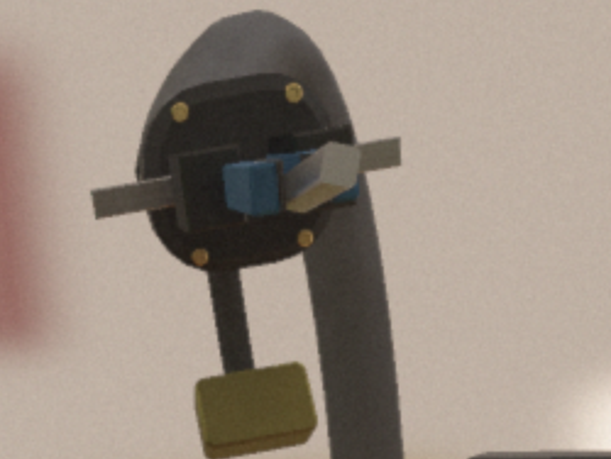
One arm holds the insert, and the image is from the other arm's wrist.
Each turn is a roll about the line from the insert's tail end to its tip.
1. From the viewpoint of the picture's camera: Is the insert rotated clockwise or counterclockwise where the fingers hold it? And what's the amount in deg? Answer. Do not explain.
Clockwise, 18°
